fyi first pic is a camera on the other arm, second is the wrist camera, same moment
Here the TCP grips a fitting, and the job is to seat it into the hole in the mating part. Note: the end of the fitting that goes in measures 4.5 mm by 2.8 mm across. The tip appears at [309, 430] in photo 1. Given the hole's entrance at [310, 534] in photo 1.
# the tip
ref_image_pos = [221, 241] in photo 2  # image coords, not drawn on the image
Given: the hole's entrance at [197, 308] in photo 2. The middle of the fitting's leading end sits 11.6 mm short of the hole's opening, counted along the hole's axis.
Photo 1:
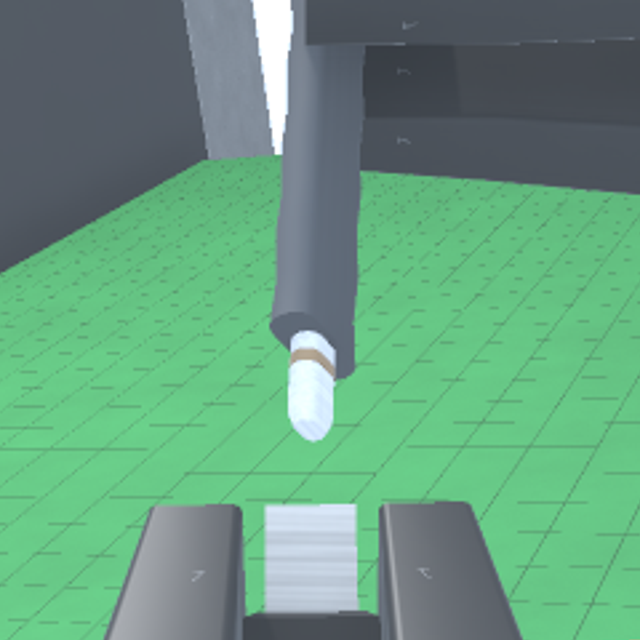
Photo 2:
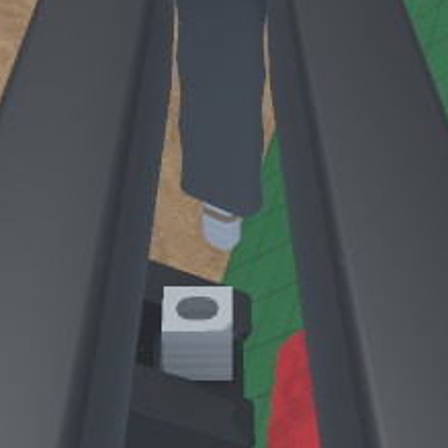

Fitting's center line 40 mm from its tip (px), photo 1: [326, 70]
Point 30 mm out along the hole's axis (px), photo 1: [307, 230]
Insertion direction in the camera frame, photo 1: [0.00, 0.88, -0.48]
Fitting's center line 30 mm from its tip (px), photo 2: [220, 49]
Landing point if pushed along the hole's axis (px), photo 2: [221, 308]
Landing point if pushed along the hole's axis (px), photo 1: [310, 553]
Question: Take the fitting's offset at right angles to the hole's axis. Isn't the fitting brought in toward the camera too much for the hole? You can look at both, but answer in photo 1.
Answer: No
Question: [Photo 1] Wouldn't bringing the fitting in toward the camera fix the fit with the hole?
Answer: Yes
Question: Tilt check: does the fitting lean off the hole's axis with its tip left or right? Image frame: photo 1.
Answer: Left
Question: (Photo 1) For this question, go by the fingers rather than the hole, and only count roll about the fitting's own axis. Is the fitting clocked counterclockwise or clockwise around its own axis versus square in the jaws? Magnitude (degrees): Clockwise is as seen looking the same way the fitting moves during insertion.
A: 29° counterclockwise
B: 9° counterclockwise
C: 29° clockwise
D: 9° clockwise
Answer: C
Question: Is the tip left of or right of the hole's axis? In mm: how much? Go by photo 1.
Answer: 0 mm
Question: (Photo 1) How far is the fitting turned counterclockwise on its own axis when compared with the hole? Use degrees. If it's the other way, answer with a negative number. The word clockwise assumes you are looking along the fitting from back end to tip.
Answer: -29
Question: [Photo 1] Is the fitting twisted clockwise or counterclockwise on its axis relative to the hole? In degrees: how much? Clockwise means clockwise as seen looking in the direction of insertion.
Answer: Clockwise, 29°
